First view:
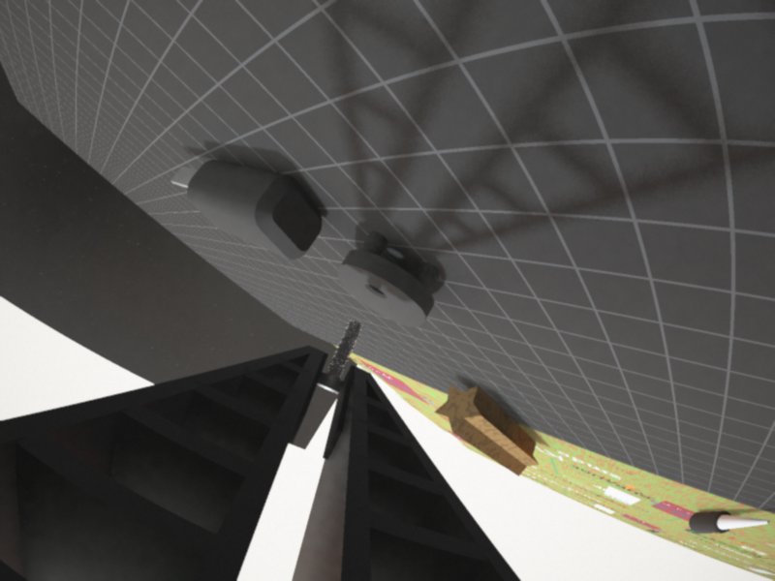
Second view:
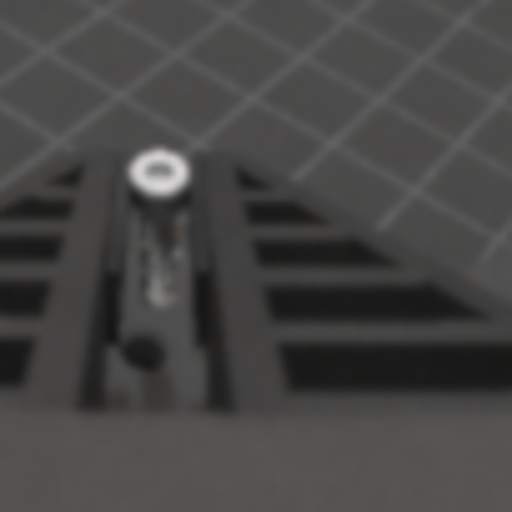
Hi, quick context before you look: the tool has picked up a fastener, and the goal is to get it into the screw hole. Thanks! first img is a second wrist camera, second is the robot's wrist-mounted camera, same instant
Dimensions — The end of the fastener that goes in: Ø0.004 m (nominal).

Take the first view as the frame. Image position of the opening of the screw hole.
(375, 291)

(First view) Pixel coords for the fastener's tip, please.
(356, 322)

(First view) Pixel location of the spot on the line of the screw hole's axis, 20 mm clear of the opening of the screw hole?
(334, 357)

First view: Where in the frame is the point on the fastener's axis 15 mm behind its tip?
(332, 377)

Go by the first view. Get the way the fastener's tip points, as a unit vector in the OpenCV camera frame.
[0.39, -0.88, 0.26]

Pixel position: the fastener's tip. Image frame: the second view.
(157, 294)

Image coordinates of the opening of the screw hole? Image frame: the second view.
(144, 349)

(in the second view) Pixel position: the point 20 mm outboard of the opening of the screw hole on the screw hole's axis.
(172, 225)

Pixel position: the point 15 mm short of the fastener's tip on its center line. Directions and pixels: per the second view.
(159, 195)

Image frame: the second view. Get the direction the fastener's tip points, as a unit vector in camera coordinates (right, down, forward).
[-0.01, 0.81, 0.59]

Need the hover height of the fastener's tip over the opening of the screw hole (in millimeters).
9.6 mm

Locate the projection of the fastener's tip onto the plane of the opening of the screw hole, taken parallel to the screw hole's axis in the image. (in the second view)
(144, 351)

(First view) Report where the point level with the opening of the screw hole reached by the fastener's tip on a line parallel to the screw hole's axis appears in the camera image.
(376, 291)

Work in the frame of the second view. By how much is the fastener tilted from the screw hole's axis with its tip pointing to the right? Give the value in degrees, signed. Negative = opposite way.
+8

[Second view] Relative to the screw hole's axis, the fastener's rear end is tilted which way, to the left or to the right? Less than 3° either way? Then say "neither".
left

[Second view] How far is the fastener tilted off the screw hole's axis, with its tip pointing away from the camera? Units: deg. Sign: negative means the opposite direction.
+2
